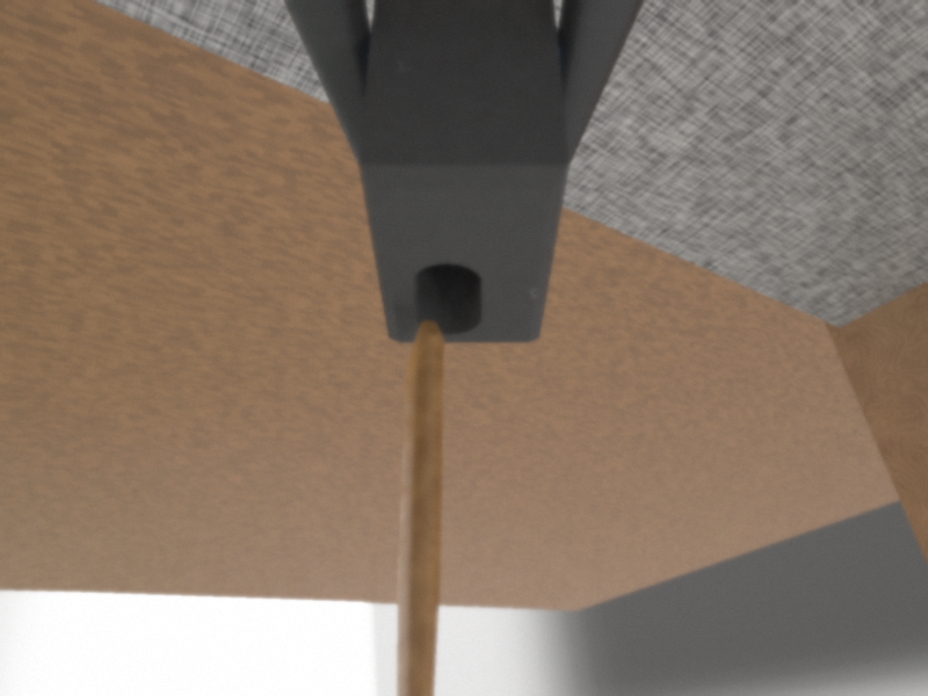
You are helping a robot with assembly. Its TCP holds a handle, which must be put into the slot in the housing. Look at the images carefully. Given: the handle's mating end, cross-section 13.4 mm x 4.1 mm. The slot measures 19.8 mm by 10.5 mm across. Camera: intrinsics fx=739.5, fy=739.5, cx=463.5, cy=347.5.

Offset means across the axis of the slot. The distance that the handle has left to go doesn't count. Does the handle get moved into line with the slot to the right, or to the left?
right

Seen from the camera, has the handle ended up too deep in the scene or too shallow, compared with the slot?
Too deep

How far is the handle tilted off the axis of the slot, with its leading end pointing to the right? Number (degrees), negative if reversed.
0

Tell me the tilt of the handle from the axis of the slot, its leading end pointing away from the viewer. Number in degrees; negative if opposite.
-1

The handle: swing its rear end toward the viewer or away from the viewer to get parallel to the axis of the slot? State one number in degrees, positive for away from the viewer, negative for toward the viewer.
-1

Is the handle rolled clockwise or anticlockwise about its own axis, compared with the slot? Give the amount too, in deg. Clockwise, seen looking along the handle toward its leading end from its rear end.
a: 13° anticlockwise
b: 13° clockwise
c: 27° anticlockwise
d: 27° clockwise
b

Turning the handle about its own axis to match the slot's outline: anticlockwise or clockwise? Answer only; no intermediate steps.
Anticlockwise

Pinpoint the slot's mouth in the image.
(448,301)

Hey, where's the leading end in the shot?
(425,333)

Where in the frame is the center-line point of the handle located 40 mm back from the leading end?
(417,598)

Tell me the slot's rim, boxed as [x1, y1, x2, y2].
[412, 263, 482, 334]

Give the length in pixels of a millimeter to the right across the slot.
6.5

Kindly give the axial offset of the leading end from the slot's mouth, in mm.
3.4 mm

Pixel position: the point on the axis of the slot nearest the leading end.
(447,320)

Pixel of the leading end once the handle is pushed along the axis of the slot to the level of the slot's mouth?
(425,315)
